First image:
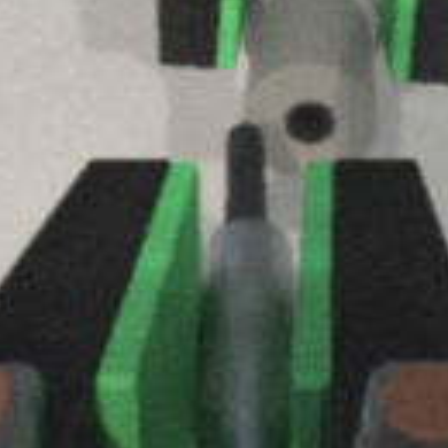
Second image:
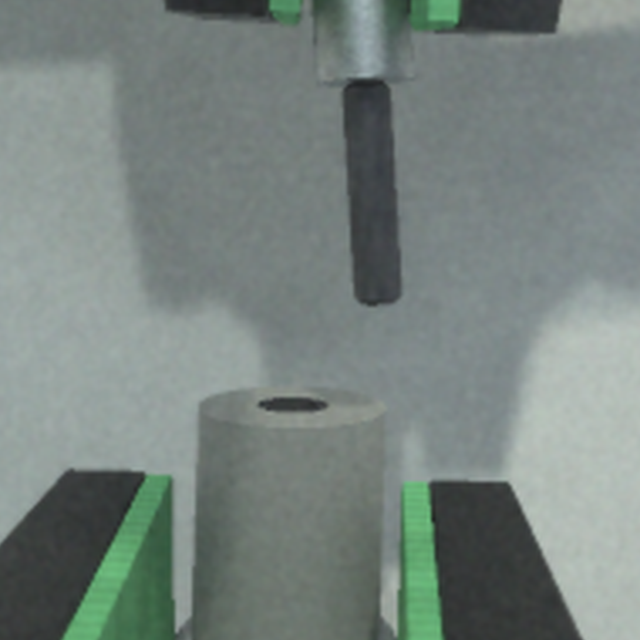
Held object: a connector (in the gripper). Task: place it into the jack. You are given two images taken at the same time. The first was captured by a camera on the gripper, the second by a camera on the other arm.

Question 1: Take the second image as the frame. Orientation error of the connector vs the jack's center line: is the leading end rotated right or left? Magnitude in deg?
right, 5.0 degrees
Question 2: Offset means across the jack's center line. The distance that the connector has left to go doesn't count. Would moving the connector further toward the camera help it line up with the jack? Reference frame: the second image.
No
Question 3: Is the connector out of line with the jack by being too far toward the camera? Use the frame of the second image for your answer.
Yes
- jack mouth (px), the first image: (309, 122)
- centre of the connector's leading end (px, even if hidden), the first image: (245, 135)
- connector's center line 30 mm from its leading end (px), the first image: (248, 368)
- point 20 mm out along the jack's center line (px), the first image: (306, 246)
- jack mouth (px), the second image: (293, 405)
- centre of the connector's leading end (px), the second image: (378, 303)
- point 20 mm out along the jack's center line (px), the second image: (300, 172)
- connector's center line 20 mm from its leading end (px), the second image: (364, 57)
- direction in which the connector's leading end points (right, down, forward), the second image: [0.06, 1.00, 0.01]
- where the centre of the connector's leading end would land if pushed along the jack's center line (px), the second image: (375, 420)
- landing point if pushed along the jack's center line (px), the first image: (251, 84)
